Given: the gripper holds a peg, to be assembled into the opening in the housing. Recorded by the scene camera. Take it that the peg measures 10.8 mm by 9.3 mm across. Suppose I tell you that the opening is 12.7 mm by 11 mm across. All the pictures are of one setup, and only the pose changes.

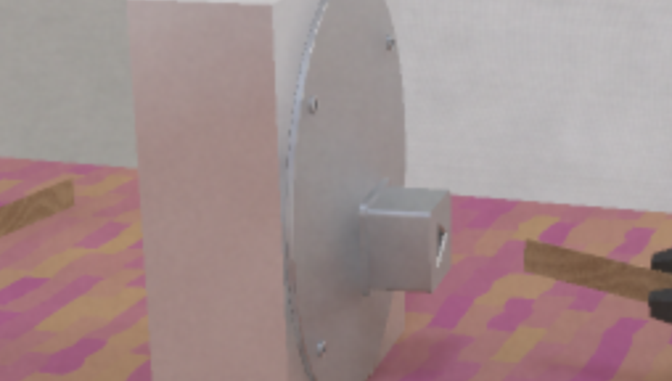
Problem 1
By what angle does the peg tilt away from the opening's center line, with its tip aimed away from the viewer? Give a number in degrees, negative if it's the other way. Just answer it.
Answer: 8
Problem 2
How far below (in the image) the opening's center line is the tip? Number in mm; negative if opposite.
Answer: 1.0
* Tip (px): (527, 249)
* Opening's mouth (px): (440, 240)
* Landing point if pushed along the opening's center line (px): (442, 244)

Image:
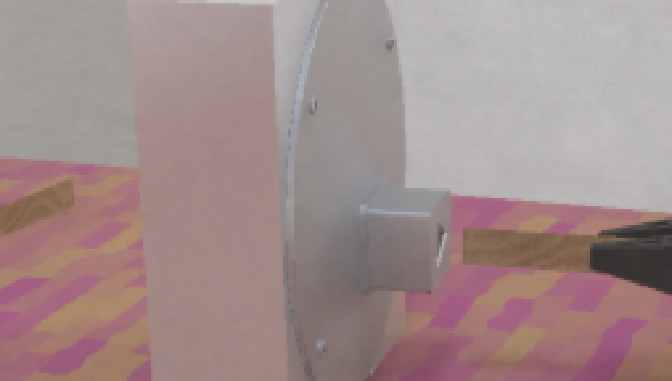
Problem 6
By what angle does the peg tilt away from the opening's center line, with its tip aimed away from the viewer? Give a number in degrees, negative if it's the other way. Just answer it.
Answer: 0
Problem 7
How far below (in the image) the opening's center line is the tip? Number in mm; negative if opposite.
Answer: 0.0
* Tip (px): (464, 242)
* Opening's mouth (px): (440, 240)
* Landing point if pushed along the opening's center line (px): (440, 241)

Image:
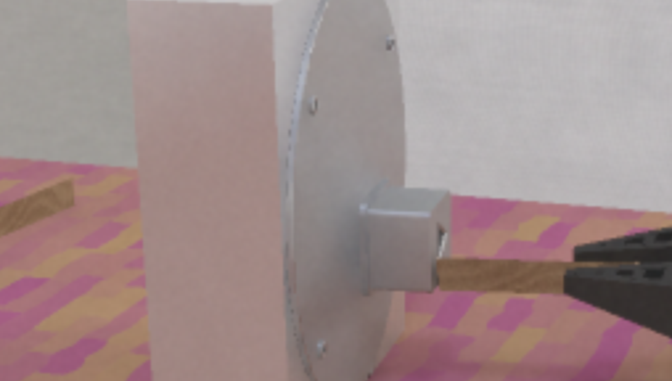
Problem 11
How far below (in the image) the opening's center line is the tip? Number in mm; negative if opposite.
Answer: 7.8
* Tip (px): (439, 268)
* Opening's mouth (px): (440, 240)
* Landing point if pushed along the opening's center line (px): (438, 268)

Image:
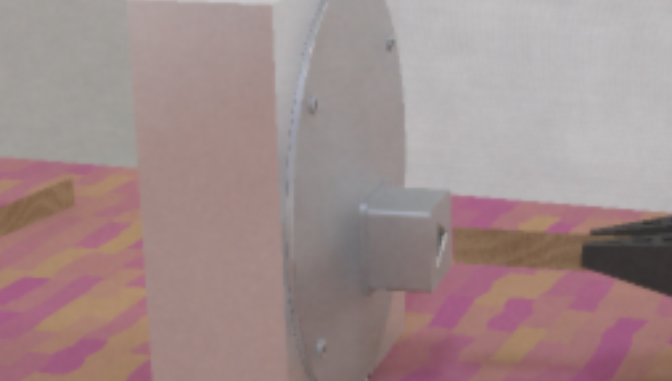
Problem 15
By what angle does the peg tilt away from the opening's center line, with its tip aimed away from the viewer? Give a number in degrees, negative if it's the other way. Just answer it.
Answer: 0
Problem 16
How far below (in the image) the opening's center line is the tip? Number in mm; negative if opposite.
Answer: 0.0
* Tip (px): (456, 241)
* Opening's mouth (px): (440, 240)
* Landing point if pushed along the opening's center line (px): (440, 240)

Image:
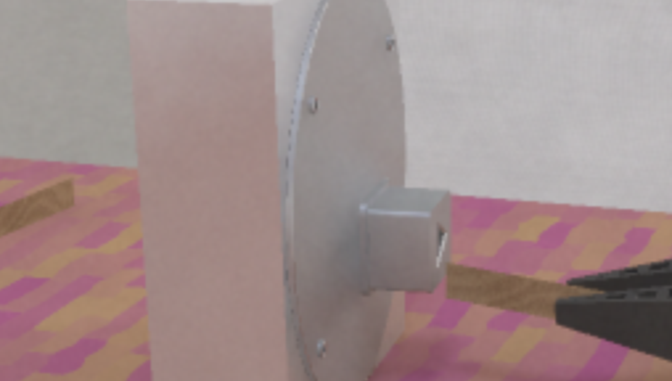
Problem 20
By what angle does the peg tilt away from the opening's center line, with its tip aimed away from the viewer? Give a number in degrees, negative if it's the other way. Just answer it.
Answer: 20
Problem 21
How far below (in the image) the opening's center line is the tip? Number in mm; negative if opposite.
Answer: 10.1
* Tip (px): (450, 277)
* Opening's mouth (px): (440, 240)
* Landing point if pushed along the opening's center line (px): (441, 276)
